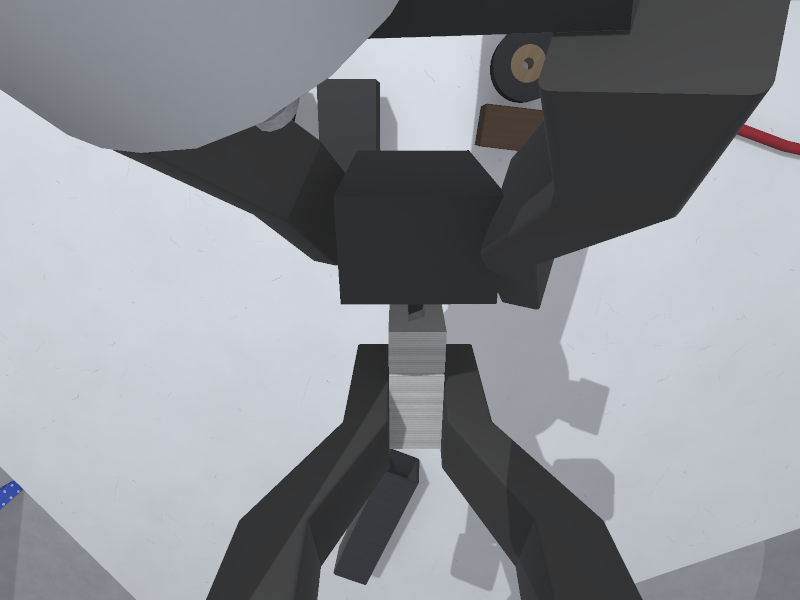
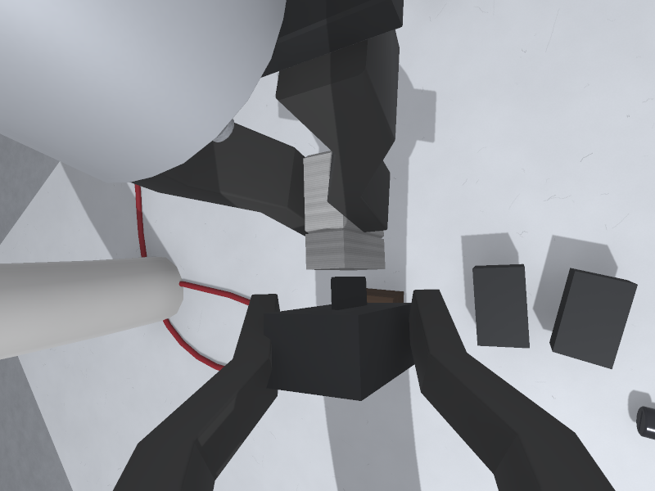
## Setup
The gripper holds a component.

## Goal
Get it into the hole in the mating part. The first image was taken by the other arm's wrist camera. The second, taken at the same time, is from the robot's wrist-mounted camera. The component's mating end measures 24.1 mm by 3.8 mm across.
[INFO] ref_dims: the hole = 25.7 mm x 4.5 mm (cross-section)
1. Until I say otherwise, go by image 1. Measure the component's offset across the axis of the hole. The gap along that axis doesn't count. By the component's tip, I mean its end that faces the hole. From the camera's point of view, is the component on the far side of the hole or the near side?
The near side

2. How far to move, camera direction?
2.2 mm away from the camera.

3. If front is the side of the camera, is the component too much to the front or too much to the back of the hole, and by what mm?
Too much to the front, 2.2 mm.
